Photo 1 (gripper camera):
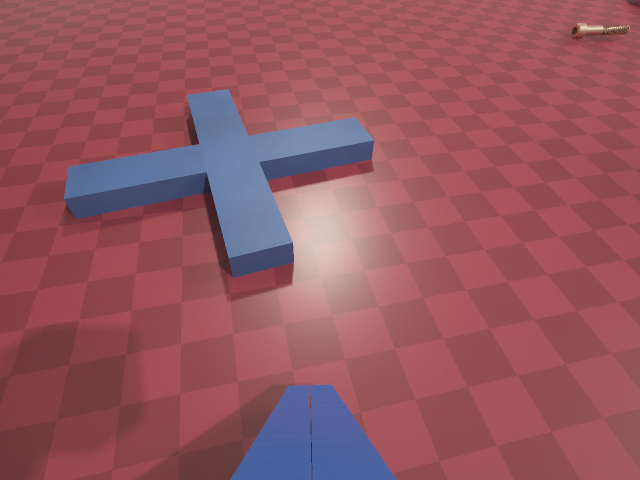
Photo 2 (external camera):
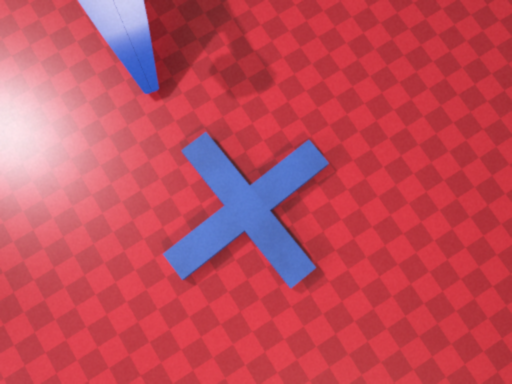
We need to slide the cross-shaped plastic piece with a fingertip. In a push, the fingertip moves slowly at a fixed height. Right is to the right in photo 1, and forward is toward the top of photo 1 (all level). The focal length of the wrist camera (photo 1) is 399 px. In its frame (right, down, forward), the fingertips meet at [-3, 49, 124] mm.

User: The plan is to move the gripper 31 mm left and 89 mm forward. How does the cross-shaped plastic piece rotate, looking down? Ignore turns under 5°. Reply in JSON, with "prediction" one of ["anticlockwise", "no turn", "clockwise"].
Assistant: {"prediction": "no turn"}
